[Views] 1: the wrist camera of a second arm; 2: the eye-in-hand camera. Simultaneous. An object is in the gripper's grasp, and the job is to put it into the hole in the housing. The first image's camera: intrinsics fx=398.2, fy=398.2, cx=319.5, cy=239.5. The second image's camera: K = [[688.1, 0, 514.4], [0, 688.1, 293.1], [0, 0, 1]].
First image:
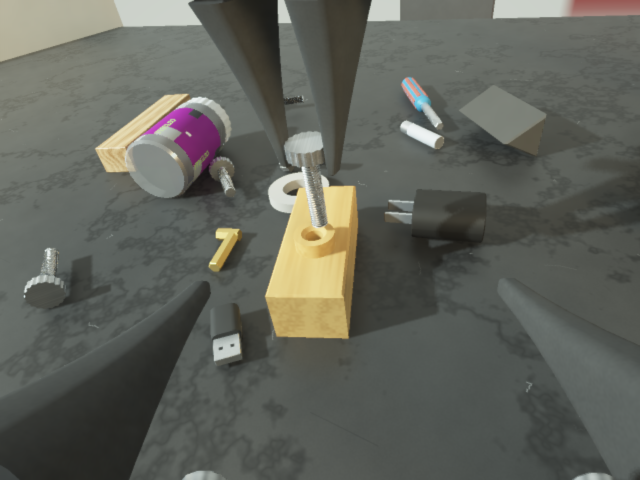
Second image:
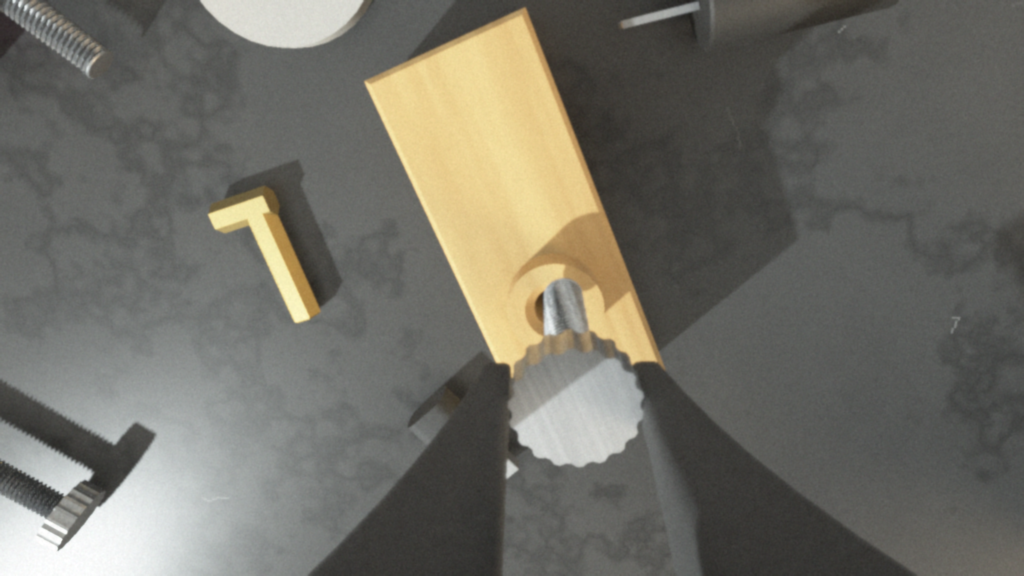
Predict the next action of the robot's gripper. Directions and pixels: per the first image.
Swing the object's rear end 2° away from the viewer, pivoting on its tip. Move the object 4 mm to the left and 3 mm toward the viewer. Then guide it straight in.

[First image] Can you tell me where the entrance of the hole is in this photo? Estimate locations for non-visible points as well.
[313, 232]

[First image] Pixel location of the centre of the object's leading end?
[319, 223]

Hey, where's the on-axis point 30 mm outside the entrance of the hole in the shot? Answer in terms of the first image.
[305, 178]

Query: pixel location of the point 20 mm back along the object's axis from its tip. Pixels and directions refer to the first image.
[314, 188]

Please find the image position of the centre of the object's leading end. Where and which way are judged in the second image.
[563, 295]

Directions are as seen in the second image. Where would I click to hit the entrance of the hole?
[555, 310]

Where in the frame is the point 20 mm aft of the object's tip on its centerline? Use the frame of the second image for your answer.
[567, 339]

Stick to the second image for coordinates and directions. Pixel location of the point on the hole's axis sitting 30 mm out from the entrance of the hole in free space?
[558, 375]

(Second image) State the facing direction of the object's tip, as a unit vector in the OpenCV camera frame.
[0.02, -0.37, 0.93]

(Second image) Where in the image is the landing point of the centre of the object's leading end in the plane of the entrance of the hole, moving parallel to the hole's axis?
[562, 290]

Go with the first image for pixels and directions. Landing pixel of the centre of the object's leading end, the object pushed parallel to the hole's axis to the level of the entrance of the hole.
[320, 228]
